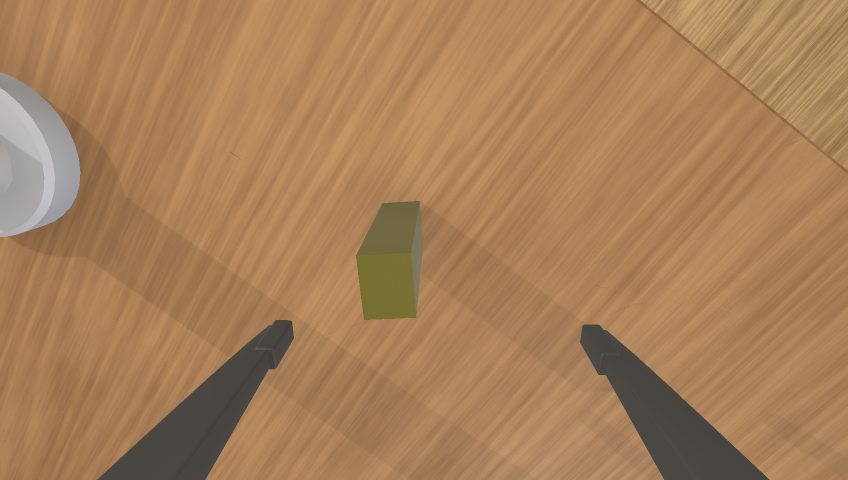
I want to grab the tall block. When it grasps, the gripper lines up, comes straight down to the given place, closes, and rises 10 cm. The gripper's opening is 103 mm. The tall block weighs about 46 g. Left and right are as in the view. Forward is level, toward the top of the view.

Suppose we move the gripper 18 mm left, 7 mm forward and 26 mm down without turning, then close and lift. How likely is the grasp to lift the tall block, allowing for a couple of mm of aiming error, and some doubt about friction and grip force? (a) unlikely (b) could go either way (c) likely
c
